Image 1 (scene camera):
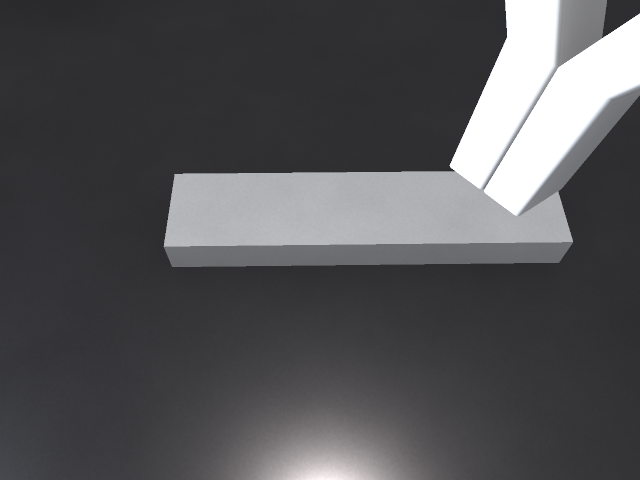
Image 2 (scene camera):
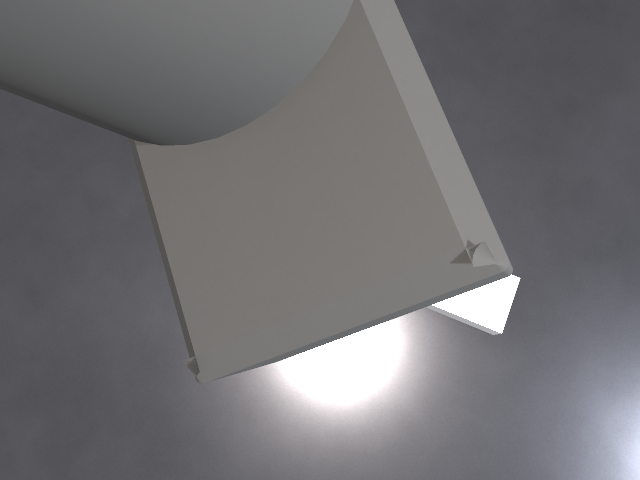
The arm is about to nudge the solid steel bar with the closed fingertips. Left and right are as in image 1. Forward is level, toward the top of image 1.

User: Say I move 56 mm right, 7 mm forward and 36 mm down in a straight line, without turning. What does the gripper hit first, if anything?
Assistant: Nothing
